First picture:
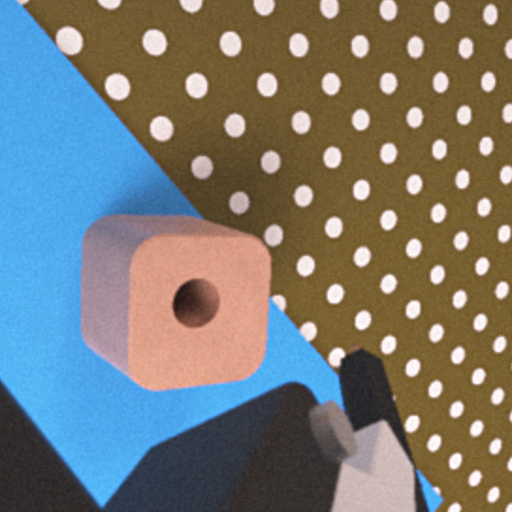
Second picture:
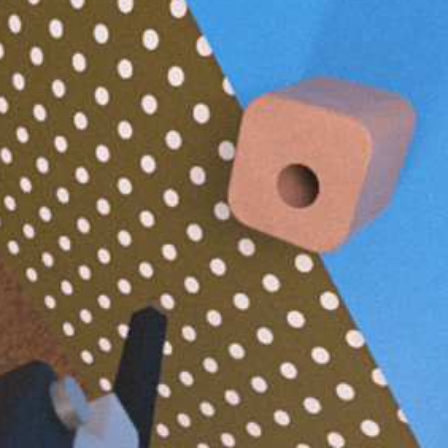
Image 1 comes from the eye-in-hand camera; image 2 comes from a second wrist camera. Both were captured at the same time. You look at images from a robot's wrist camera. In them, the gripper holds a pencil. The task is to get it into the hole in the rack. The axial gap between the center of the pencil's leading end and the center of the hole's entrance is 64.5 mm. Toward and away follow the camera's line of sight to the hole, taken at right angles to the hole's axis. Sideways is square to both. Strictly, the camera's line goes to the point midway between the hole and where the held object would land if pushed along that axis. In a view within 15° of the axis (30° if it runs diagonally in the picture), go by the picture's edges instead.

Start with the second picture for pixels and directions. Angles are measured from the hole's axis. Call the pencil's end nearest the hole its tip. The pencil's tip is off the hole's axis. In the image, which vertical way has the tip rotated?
Up
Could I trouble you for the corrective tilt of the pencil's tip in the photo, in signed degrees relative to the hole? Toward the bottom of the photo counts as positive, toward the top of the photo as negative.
+18.0°
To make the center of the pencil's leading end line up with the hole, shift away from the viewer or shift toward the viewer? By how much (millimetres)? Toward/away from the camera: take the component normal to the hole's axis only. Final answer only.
4 mm toward
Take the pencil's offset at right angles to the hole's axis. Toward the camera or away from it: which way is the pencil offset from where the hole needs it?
Away
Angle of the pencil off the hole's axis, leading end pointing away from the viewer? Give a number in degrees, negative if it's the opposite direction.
25.1
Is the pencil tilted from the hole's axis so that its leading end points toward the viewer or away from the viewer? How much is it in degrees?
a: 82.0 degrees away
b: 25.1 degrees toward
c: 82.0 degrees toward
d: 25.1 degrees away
d
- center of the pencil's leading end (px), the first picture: (354, 345)
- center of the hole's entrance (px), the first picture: (196, 303)
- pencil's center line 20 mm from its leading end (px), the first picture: (365, 391)
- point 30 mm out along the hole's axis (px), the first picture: (258, 333)
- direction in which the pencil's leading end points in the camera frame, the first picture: [-0.13, -0.33, 0.93]
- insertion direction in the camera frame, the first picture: [-0.61, -0.24, 0.75]
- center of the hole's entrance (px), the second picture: (297, 186)
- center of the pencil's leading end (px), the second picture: (154, 298)
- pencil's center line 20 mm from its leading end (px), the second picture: (144, 346)
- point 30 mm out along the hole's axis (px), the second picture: (241, 219)
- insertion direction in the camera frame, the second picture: [0.61, -0.39, 0.69]
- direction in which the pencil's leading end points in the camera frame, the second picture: [0.13, -0.46, 0.88]
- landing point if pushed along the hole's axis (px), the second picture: (293, 209)
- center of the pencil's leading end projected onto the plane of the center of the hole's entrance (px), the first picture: (195, 276)
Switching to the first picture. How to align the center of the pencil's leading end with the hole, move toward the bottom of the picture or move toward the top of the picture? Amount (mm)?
6 mm down
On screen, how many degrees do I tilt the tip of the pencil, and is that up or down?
17.4°, down
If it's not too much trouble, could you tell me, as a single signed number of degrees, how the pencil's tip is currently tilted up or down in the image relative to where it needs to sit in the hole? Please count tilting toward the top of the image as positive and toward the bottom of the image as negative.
+17.4°
